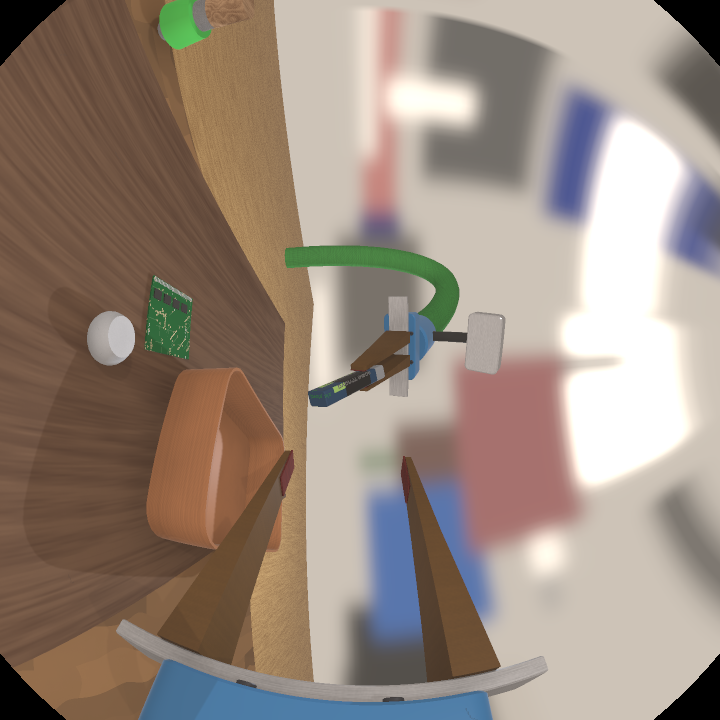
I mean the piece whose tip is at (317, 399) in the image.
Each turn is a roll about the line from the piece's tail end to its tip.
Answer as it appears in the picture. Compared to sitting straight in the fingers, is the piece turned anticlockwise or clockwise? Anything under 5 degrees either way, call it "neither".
Anticlockwise

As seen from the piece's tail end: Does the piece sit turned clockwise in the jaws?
Yes

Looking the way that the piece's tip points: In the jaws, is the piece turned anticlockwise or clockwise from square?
Clockwise

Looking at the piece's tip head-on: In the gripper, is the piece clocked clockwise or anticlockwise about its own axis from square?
Anticlockwise
